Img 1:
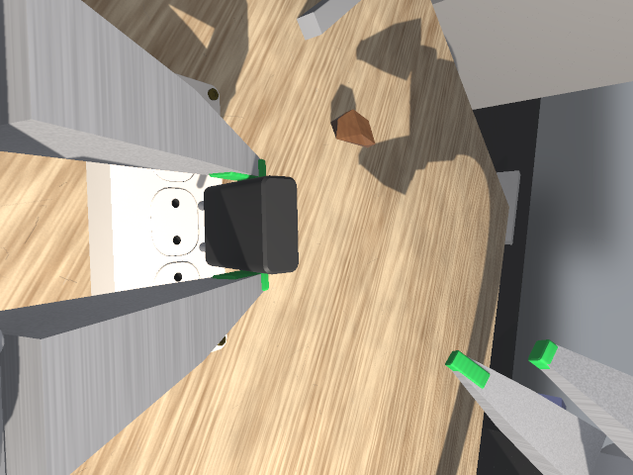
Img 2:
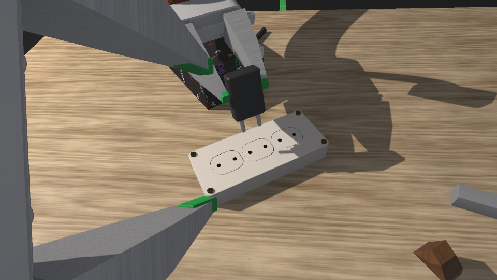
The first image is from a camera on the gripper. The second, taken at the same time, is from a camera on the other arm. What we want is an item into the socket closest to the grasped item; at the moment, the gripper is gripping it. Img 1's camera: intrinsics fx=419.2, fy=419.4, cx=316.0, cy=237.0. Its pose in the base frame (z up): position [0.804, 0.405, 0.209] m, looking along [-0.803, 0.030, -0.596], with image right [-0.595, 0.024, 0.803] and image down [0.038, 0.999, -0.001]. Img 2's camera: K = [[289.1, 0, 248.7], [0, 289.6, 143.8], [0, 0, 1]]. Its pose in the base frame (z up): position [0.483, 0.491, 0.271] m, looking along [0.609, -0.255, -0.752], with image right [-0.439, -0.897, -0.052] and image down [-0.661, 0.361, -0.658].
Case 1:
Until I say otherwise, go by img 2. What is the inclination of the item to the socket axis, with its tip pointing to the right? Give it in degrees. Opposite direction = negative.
6
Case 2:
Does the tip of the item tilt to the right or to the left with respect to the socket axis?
right
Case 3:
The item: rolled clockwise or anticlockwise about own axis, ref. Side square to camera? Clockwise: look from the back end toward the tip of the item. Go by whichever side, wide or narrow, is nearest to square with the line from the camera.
anticlockwise
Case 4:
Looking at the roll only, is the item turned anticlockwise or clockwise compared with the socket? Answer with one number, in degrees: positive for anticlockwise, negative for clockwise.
0
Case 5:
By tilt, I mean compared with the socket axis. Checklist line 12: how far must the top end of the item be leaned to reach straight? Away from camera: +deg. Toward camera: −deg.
-13°
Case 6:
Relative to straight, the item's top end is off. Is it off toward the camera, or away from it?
away
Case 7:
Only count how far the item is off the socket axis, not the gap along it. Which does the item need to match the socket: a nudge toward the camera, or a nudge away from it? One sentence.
It needs a nudge toward the camera.
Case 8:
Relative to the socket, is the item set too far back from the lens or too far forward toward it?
Too far back from the lens, 5 mm.
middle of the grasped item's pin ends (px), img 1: [202, 226]
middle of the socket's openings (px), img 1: [176, 221]
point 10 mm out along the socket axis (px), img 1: [188, 221]
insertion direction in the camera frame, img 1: [-0.80, 0.00, 0.60]
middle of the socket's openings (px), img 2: [257, 149]
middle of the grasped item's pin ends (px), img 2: [251, 128]
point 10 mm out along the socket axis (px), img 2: [257, 143]
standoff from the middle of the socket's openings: 29 mm
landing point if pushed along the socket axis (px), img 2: [253, 146]
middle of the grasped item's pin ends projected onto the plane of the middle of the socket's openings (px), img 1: [165, 227]
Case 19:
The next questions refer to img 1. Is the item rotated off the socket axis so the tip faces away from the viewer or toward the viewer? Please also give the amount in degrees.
away, 14°
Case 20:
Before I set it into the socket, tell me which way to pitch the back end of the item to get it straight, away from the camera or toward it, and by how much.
Away from the camera by 14°
